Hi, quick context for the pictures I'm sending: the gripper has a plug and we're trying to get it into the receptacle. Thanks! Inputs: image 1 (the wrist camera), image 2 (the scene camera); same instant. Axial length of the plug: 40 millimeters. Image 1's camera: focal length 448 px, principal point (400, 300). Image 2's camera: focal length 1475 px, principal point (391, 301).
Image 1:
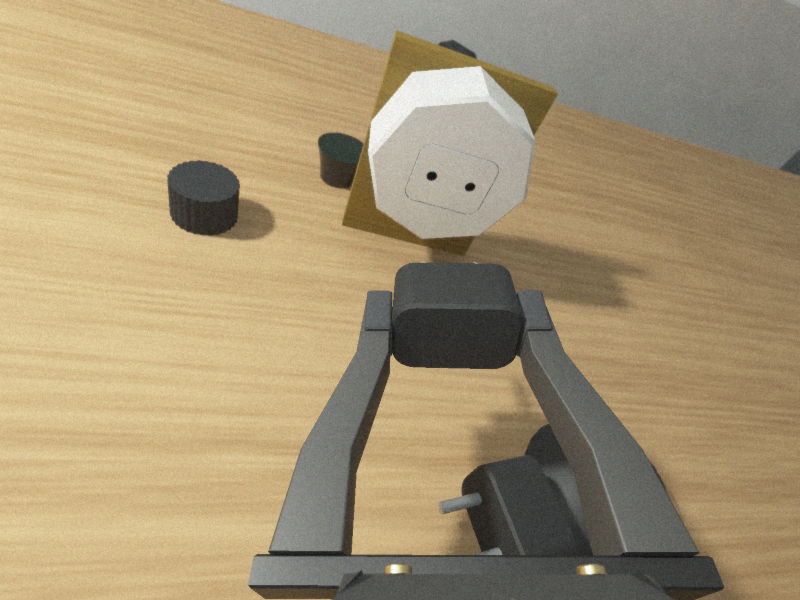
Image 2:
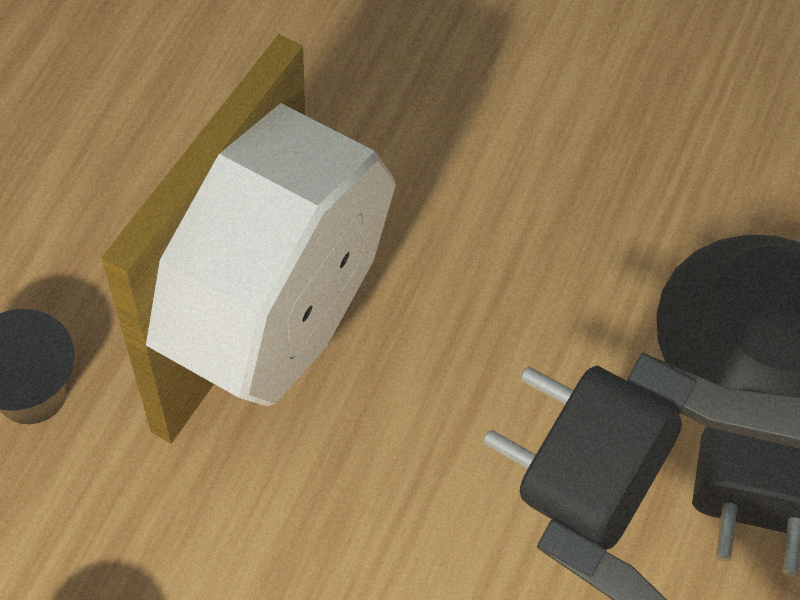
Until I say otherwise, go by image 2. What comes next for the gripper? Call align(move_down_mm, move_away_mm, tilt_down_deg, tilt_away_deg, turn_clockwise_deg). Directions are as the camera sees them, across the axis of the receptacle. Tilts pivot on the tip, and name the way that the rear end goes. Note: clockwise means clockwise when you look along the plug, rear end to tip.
align(-4.9, 2.0, 0, 11, 18)
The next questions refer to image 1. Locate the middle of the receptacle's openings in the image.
(451, 181)
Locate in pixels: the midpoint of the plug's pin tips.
(448, 266)
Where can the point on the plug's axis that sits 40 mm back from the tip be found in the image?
(455, 339)
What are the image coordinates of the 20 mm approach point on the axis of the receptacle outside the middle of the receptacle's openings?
(454, 208)
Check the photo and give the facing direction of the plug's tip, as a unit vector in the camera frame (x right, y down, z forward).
[0.03, -0.61, 0.79]
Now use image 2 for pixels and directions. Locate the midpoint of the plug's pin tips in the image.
(505, 404)
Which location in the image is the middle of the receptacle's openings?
(326, 286)
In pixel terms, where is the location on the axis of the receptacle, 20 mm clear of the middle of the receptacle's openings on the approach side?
(390, 321)
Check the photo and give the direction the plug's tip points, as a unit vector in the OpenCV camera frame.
[-0.81, -0.44, 0.39]
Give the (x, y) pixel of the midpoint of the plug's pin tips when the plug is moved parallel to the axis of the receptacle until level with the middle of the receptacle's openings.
(315, 302)
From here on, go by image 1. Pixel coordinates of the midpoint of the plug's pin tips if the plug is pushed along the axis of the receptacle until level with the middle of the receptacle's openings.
(440, 179)
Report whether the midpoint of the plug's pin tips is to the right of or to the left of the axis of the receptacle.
Left
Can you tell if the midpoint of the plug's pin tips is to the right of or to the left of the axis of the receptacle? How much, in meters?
Left, 0.005 m
